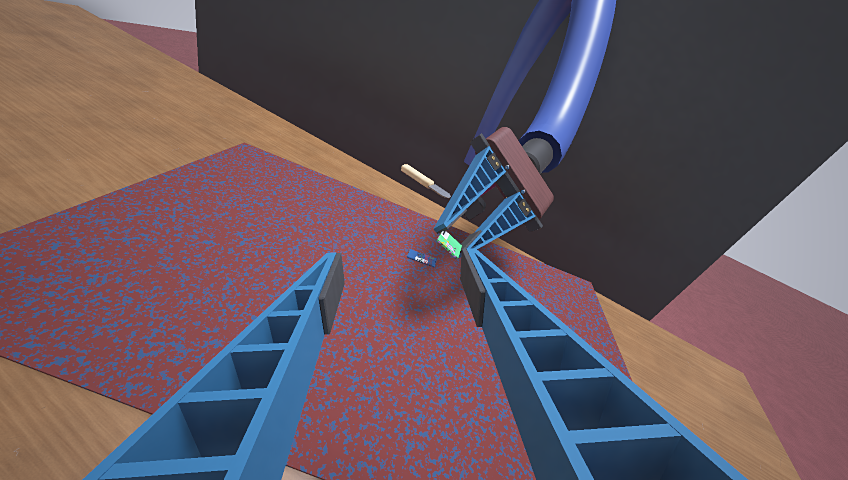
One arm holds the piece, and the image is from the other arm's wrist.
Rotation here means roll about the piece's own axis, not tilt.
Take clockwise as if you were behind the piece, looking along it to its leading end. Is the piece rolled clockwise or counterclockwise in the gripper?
clockwise
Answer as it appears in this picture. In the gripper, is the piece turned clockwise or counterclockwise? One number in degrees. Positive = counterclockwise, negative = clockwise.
+12
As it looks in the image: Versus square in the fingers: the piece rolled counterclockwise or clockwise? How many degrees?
counterclockwise, 12 deg
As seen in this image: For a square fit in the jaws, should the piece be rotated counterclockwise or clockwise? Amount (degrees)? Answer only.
clockwise, 12 deg
